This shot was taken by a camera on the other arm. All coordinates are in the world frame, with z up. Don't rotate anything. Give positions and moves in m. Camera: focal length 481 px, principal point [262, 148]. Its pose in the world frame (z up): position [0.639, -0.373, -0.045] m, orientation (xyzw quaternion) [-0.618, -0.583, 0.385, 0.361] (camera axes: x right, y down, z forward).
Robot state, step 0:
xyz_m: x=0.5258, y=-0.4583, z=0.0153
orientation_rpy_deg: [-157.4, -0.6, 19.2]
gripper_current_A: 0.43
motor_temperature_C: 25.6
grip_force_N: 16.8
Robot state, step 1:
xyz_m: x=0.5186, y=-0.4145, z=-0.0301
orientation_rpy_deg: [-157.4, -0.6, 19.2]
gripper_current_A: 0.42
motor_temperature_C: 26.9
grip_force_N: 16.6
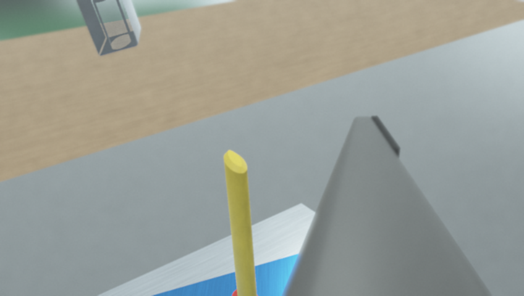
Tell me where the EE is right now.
x=0.5186, y=-0.4145, z=-0.0301
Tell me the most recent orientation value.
[-157.4, -0.6, 19.2]
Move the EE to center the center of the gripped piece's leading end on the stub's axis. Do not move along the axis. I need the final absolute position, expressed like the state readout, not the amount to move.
x=0.5300, y=-0.3875, z=-0.0301
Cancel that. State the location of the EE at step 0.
x=0.5258, y=-0.4583, z=0.0153
